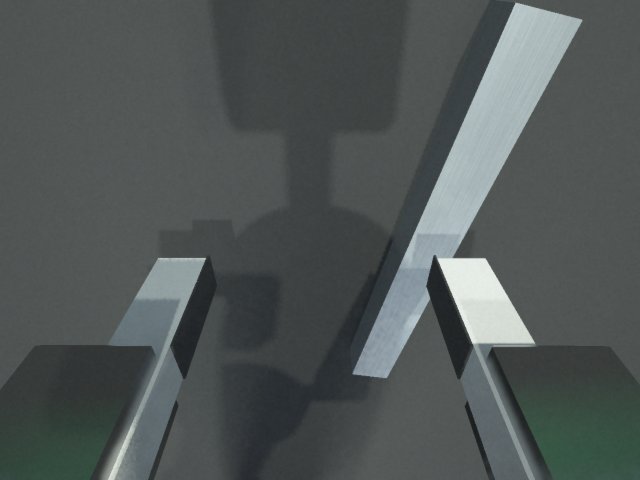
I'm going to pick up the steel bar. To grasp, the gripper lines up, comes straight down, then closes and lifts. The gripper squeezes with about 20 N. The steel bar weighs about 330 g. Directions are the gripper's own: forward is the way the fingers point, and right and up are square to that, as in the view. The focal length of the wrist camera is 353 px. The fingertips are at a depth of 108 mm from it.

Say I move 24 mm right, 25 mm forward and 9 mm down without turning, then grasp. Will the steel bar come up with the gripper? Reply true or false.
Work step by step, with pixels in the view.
Open fingertips: [297, 244] and [472, 244]
Their height above the table: 9 mm
Way in: clear.
The fingers overlap it by 7 mm from their tips.
Width at the pads: 18 mm
Once gripped, the pads press on it head-on.
Weight: about 330 g
Center of mass: [423, 244], 0 mm horizontally from the middle of where it's gripped
The pads can hold that.
Answer: true
